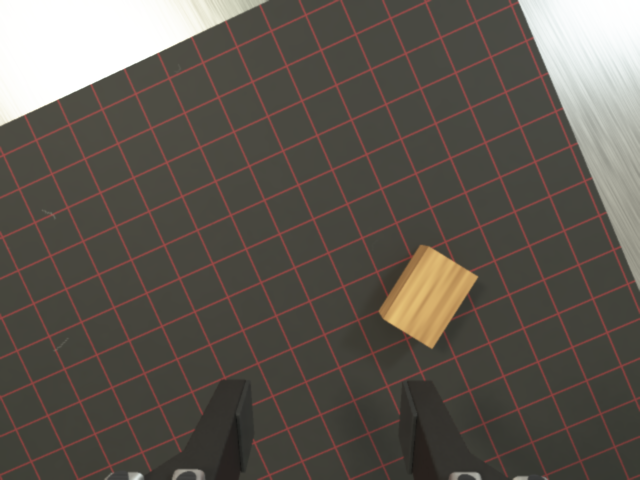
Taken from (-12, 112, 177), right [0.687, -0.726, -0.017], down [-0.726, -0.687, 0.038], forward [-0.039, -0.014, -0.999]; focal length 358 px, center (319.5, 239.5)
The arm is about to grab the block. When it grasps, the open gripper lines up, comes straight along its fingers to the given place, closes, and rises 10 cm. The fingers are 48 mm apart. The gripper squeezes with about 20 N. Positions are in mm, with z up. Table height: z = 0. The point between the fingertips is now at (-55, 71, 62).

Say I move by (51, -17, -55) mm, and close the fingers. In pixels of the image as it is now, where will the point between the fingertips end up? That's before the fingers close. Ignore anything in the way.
(426, 297)

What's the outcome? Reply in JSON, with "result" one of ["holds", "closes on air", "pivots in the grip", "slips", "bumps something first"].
{"result": "holds"}
